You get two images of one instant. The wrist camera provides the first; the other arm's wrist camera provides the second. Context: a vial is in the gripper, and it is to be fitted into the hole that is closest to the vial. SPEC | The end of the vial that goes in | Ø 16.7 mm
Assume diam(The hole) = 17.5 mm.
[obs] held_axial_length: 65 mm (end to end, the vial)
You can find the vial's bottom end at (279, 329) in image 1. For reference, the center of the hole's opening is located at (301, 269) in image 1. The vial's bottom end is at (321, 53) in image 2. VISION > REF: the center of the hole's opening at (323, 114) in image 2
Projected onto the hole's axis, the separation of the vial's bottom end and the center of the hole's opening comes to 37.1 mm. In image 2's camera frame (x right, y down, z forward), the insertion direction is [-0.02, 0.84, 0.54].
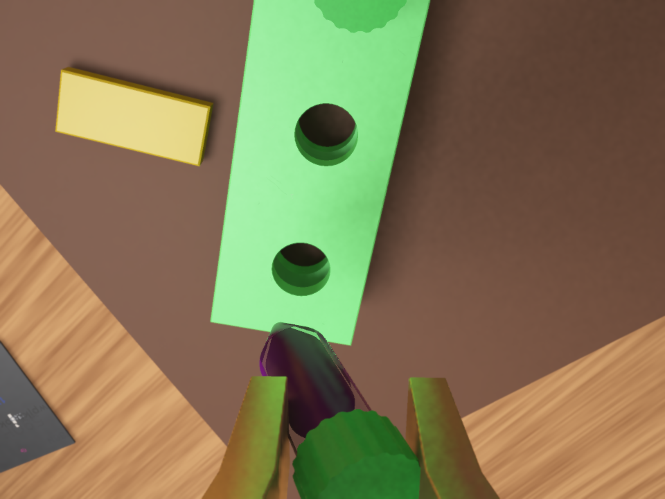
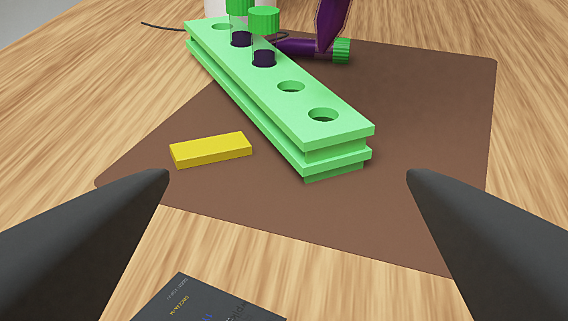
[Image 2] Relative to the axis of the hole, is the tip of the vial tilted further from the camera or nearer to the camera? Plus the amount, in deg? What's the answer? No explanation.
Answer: Nearer, 13.2°
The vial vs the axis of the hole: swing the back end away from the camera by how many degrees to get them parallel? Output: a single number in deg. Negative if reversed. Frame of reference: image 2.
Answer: -13.2
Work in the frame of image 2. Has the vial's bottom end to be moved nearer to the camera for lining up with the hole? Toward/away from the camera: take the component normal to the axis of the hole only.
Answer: No
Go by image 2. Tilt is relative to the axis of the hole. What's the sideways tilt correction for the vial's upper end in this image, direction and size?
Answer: Left, 12.6°
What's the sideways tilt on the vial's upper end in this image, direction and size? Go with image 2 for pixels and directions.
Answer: Right, 12.6°
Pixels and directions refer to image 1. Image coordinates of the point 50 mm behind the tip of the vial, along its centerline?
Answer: (344, 452)
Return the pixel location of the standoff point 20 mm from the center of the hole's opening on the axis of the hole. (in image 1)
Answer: (297, 300)
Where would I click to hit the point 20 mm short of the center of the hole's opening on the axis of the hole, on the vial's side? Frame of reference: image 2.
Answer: (325, 81)
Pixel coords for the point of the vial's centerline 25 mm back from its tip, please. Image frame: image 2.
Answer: (334, 5)
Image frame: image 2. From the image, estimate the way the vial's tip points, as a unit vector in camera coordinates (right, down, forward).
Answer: [-0.25, 0.91, 0.34]
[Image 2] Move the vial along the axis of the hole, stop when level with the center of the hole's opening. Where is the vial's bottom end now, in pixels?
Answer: (318, 115)
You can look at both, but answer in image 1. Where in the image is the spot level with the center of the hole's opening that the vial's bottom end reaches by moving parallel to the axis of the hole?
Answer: (289, 268)
